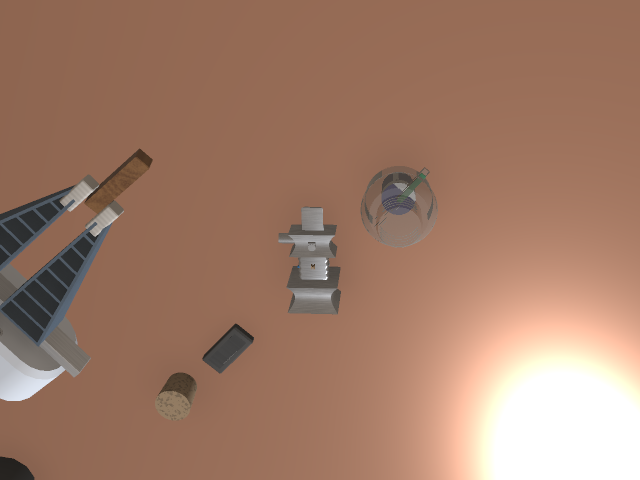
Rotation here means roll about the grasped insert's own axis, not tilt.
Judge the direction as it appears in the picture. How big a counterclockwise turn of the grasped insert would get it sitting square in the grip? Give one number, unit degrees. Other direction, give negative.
-12.6
